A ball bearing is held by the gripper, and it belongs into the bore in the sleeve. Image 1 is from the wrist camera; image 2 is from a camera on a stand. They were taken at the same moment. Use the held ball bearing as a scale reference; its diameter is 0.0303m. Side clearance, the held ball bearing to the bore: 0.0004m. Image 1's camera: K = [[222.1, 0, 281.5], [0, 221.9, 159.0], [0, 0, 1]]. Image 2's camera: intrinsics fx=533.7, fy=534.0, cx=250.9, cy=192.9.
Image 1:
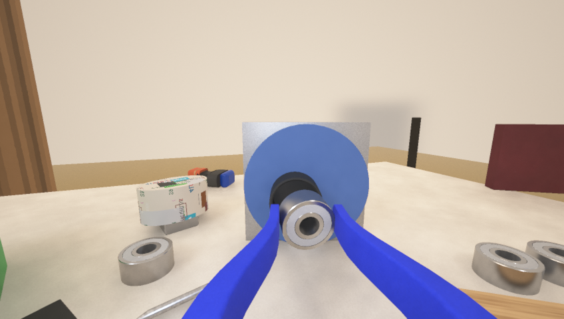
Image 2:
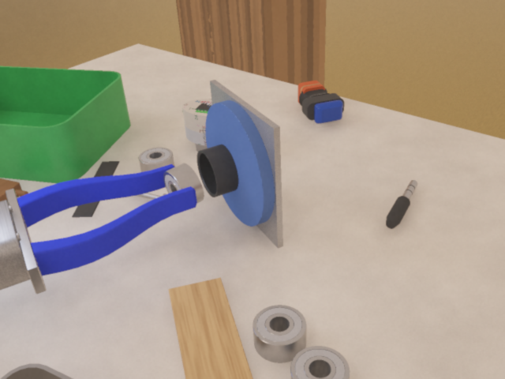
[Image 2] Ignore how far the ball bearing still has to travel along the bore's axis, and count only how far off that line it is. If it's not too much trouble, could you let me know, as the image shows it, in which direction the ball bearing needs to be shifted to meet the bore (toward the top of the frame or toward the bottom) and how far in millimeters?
Toward the top of the frame, 2.3 mm
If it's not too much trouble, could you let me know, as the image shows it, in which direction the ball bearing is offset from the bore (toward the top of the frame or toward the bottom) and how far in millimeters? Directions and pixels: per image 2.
Toward the bottom of the frame, 2.3 mm
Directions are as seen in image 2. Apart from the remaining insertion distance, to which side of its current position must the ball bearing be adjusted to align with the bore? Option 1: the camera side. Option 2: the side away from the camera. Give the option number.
2
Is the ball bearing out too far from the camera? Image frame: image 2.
No
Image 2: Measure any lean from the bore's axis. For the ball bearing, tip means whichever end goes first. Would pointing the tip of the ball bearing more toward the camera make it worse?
No
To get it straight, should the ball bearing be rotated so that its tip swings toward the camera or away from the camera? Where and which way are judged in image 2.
Toward the camera
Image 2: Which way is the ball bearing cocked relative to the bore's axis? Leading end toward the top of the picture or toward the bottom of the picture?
up
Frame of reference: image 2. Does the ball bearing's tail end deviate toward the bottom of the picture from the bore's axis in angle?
yes
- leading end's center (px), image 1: (302, 213)
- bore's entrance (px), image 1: (296, 203)
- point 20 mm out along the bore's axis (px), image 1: (298, 216)
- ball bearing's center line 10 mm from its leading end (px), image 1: (307, 221)
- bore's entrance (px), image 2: (206, 174)
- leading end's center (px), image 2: (192, 182)
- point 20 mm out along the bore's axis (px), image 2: (181, 182)
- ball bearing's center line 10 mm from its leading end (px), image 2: (180, 188)
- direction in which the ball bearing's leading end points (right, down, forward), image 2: [0.78, -0.44, 0.44]
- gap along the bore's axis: 13.2 mm
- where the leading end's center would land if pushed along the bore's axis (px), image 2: (208, 176)
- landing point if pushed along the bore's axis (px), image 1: (300, 204)
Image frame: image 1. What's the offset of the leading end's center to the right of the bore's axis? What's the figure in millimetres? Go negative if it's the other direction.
+3.0
